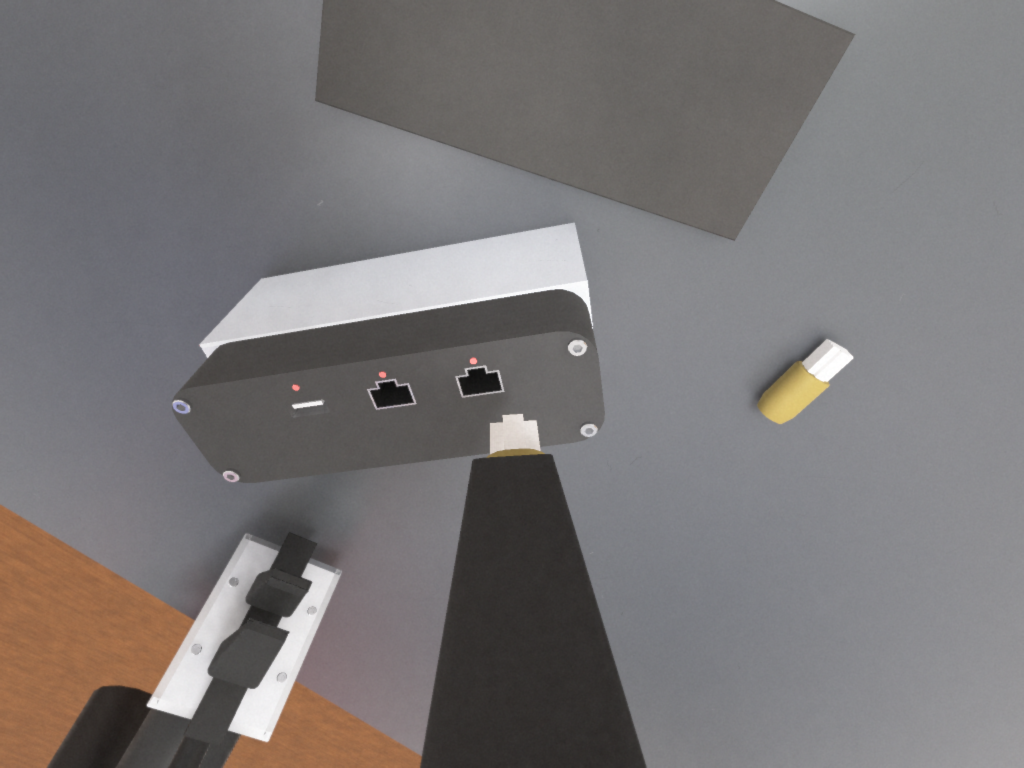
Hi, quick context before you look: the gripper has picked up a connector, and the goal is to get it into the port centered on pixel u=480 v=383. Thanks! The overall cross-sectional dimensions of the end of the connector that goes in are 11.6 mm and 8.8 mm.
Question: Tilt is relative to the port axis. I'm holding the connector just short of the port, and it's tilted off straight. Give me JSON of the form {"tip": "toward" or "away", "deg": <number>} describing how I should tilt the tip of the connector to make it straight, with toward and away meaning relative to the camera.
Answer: {"tip": "toward", "deg": 4}
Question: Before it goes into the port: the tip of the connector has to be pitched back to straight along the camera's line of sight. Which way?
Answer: Toward the lens
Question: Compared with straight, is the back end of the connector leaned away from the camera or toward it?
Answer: Toward the camera
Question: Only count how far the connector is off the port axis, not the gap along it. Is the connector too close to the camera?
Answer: Yes.
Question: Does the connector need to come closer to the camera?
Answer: No.
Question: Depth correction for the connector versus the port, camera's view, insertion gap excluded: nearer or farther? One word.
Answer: farther
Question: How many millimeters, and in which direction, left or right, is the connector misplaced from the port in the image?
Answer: 10.1 mm, right
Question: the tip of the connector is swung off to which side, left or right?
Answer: left
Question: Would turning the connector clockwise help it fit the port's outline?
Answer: No.
